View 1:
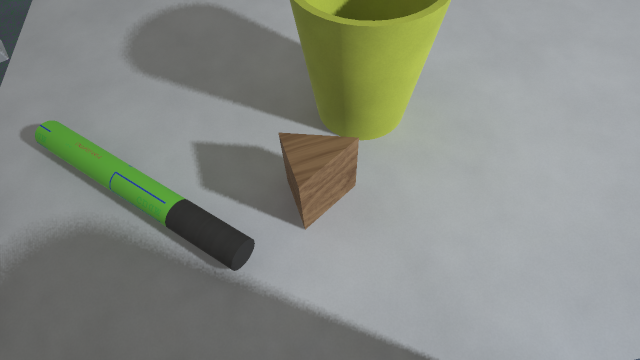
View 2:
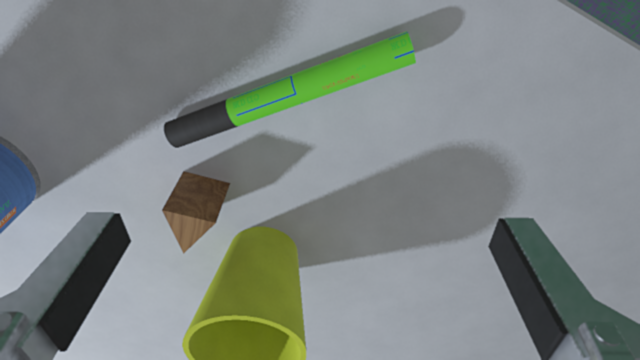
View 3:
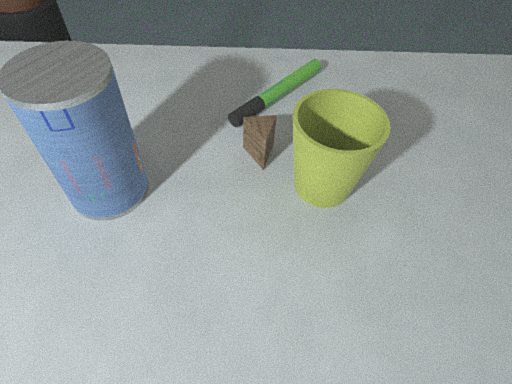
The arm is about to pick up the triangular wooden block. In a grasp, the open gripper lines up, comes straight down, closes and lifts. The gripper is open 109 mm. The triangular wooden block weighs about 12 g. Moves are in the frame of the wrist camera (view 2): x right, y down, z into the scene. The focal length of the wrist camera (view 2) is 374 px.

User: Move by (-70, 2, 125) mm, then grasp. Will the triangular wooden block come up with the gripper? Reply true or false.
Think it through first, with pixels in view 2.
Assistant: Open fingertips: (117, 204) and (289, 206)
Their height above the table: 17 mm
Way in: clear.
The fingers overlap it by 22 mm from their tips.
Width at the pads: 27 mm
Once gripped, the pads press on it head-on.
Weight: about 12 g
Center of mass: (196, 208), 3 mm horizontally from the middle of where it's gripped
The pads can hold that.
Answer: true
